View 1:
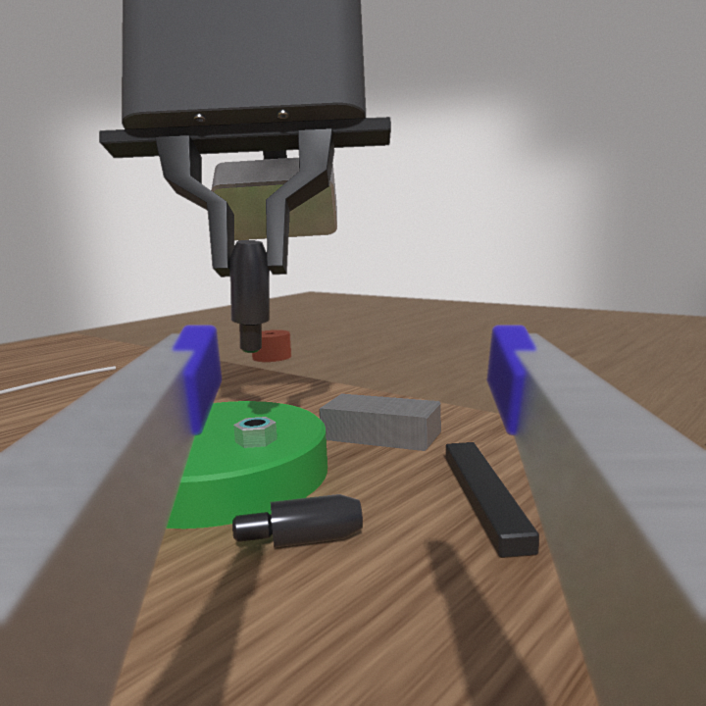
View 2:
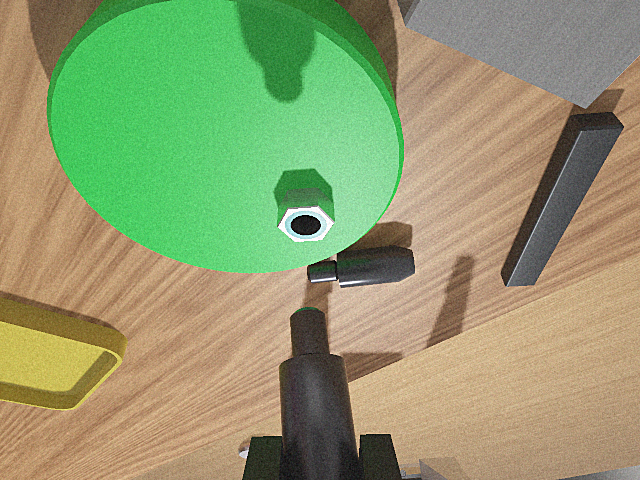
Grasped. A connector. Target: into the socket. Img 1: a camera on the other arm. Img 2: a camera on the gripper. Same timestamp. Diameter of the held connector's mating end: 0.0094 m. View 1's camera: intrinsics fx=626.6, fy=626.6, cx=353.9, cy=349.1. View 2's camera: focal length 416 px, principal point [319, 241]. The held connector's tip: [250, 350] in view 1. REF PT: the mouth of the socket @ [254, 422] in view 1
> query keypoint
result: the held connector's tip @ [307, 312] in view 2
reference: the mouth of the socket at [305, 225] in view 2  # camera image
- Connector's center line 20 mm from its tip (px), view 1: [250, 305]
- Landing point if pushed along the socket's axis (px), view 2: [307, 222]
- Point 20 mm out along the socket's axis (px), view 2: [305, 277]
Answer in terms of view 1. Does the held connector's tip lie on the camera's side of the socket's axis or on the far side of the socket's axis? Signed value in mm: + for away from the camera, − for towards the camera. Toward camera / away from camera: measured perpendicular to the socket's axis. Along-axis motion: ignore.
+1.3
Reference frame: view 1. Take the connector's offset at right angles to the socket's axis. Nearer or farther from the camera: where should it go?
nearer
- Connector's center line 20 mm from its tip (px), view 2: [314, 390]
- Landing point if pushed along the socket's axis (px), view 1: [256, 421]
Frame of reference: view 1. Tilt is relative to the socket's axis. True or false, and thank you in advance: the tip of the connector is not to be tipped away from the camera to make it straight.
True
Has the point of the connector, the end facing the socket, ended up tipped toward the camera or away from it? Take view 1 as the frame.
Away from it
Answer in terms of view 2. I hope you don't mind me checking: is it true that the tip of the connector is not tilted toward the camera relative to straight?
No
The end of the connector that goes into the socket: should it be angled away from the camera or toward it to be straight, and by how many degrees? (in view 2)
Away from the camera, 5.8°
